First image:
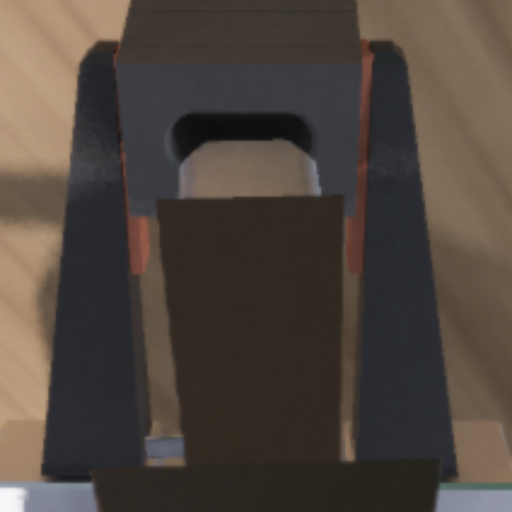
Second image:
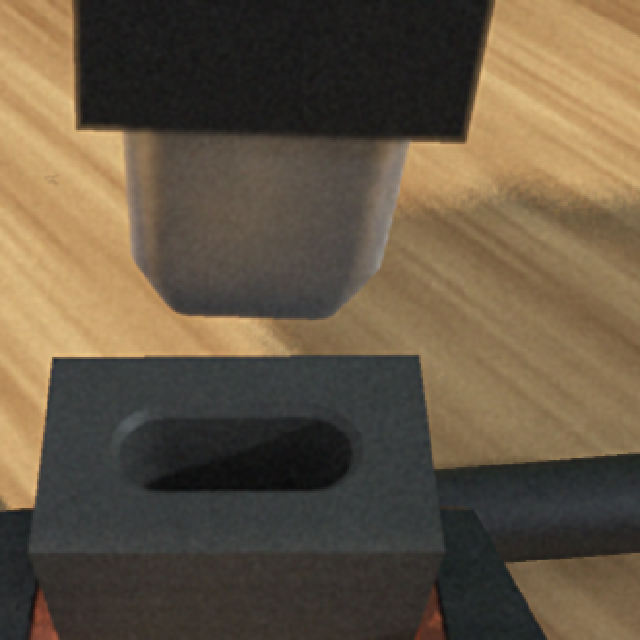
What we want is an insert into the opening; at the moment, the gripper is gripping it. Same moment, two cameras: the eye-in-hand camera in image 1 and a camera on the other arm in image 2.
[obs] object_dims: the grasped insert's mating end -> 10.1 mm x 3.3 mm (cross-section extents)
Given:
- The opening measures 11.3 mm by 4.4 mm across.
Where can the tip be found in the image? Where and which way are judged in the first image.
(247, 157)
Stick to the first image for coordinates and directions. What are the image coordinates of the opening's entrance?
(240, 144)
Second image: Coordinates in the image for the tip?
(252, 295)
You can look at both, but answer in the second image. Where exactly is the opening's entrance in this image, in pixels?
(235, 447)
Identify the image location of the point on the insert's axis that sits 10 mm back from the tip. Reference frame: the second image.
(271, 80)
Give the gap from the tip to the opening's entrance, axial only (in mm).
7 mm
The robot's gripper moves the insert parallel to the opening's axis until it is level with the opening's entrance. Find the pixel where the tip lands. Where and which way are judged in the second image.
(250, 411)
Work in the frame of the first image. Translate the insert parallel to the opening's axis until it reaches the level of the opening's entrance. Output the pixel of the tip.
(249, 114)
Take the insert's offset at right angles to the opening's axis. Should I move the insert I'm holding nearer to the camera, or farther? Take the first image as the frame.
I should move it farther.
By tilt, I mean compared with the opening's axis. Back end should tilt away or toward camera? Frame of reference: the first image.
toward
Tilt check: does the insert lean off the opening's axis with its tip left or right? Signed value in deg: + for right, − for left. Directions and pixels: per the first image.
-3
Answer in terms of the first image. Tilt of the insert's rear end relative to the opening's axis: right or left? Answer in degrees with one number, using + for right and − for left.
3
